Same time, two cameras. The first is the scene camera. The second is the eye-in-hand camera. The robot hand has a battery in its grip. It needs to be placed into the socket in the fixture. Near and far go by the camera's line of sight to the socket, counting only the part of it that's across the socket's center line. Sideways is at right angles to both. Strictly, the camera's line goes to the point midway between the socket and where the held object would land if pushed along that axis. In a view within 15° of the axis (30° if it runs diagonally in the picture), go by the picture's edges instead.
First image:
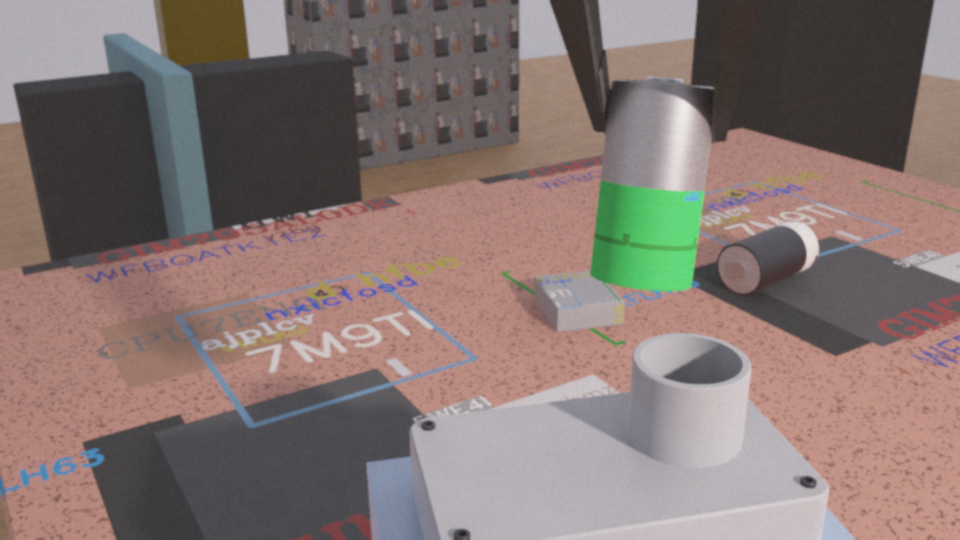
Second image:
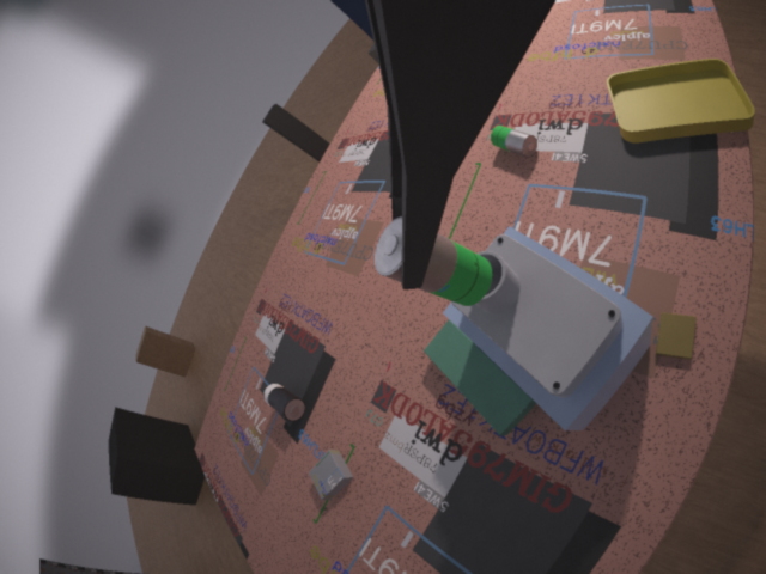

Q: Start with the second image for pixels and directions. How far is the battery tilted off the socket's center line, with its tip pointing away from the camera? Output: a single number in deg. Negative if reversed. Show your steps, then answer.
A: Tip at (471, 280)
50 mm back along its center line: (392, 245)
If it were straight, that would be at (412, 233)
The difference has a component of 10.6 px away from the camera
At about 1.63 px/mm, that's 10.6 / 1.63 = 6.5 mm
Its rear end leans asin(6.5 / 50) = 7° that way, so its tip points towards the camera
Answer: -7

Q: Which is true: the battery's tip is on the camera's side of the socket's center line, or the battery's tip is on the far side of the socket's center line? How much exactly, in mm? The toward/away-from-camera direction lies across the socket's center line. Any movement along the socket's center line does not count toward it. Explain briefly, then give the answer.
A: The second image: tip at (471, 280), socket at (481, 275)
The first image: tip at (640, 280), socket at (691, 359)
Let g be the gap along the axis, d the offset away from the second image's camera, and s the offset downward in the second image
s ≈ 5.5 mm
In the second image it looks 1.5 mm out along the axis: 0.58 g + 0.81 d - 0.02 s = 1.5
In the first image it looks 18.7 mm out along the axis: 0.88 g + 0.19 d + 0.43 s = 18.7
Solving: g = 21.4 mm, d = -13.4 mm
Answer: camera's side, 13.4 mm

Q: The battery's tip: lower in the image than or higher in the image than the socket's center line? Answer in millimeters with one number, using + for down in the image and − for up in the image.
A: 5.5
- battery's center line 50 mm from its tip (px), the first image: (664, 83)
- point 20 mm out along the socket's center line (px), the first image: (697, 290)
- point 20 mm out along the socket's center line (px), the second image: (464, 260)
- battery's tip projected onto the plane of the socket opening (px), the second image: (489, 295)
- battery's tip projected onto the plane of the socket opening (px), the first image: (635, 353)

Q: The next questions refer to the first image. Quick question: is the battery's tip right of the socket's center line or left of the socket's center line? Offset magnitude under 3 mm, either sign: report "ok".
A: left

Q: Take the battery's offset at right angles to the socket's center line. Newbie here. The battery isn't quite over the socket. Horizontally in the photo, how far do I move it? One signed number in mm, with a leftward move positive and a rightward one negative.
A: -14.6 mm
